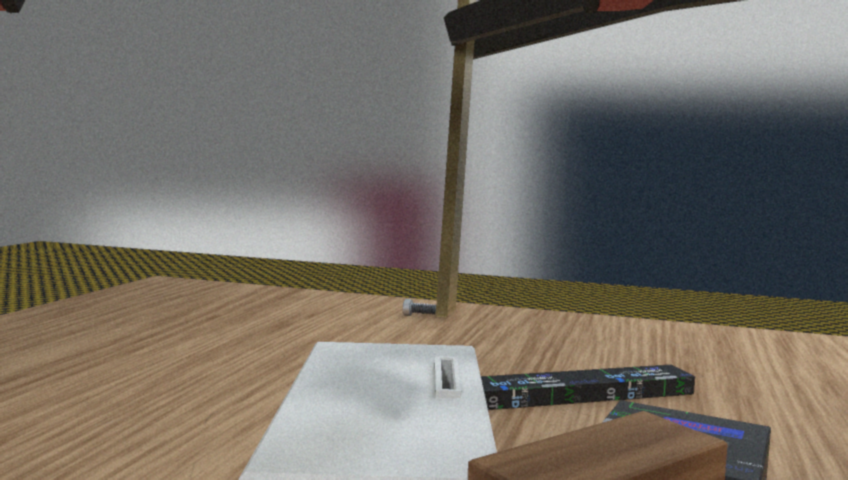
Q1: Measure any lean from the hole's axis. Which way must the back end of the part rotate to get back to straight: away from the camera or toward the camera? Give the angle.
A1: Toward the camera, 9°

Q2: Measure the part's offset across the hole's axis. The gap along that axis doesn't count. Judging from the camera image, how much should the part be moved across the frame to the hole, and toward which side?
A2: 1 mm toward the right

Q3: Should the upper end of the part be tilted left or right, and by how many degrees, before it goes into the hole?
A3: Left, 2 degrees

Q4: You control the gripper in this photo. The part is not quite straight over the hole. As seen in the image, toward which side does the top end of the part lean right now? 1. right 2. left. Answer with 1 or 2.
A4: 1

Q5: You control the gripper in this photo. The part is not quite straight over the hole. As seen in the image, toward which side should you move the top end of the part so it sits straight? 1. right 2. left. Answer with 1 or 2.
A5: 2

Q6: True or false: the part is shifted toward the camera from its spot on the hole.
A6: True
